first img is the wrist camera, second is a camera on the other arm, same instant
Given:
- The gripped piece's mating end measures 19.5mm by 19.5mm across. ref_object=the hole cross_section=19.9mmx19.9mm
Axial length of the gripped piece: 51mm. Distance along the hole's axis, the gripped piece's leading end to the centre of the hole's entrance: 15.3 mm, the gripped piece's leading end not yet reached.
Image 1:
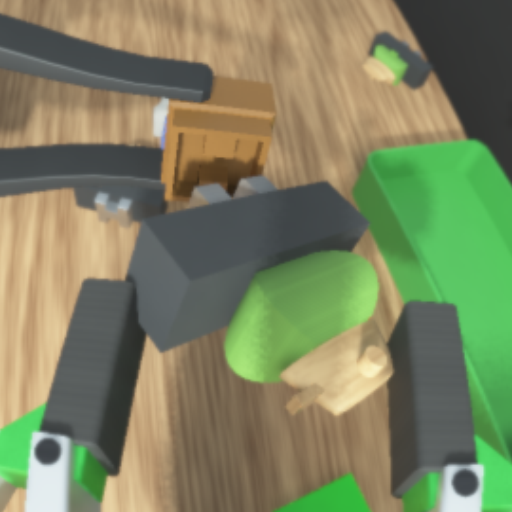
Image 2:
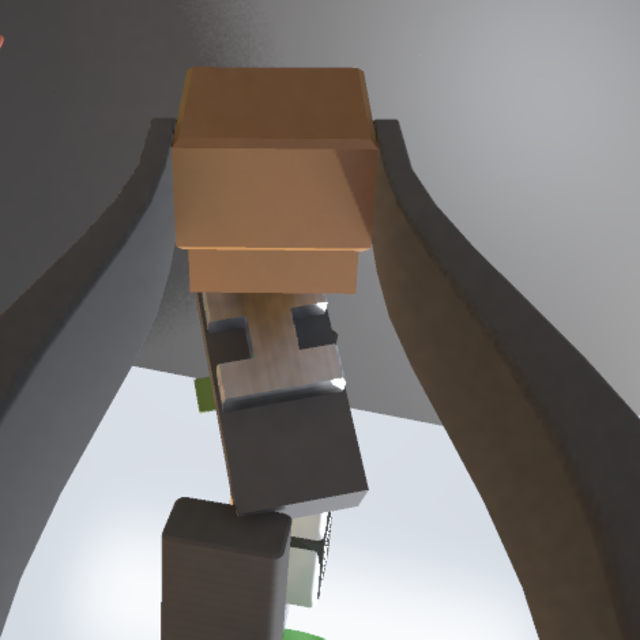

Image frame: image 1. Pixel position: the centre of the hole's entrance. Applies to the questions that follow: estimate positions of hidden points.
(215, 169)
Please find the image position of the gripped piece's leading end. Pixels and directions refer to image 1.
(215, 213)
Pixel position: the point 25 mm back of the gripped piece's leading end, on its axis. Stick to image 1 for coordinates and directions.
(285, 293)
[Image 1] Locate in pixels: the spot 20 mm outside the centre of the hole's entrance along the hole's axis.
(215, 228)
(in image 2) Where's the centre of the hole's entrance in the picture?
(273, 249)
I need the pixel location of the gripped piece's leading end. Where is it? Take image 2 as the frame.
(272, 332)
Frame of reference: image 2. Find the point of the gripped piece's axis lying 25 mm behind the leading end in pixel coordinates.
(267, 377)
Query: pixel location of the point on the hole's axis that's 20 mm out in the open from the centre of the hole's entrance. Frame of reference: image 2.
(272, 355)
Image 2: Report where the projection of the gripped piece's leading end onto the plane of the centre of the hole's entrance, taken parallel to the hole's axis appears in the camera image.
(273, 250)
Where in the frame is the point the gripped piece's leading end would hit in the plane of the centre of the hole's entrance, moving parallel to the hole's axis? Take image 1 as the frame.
(215, 169)
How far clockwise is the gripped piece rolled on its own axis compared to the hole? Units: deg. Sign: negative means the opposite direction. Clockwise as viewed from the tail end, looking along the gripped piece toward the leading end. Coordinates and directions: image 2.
12
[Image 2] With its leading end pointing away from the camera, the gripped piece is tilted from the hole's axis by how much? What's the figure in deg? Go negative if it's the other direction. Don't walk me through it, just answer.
-35
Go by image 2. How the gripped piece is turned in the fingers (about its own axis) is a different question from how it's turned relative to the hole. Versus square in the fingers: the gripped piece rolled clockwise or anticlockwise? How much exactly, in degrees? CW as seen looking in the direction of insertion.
26° clockwise
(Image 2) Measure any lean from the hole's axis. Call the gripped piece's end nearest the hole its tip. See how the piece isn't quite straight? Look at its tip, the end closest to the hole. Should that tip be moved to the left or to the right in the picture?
Left
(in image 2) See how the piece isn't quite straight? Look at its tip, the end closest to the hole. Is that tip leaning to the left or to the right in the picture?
Right
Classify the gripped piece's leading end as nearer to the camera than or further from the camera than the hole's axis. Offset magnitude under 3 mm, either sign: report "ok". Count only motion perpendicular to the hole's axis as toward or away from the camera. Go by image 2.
ok
